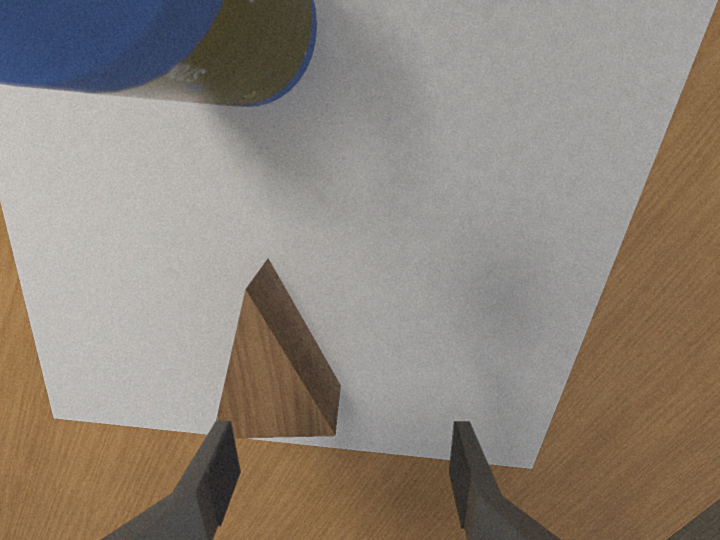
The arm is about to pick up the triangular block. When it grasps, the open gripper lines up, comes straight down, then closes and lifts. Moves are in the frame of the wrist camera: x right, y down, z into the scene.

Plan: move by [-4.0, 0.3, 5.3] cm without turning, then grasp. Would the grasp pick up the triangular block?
No

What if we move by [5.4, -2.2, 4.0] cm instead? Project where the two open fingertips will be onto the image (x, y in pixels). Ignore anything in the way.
[387, 353] and [551, 353]

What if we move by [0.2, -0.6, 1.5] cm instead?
[254, 411] and [446, 411]
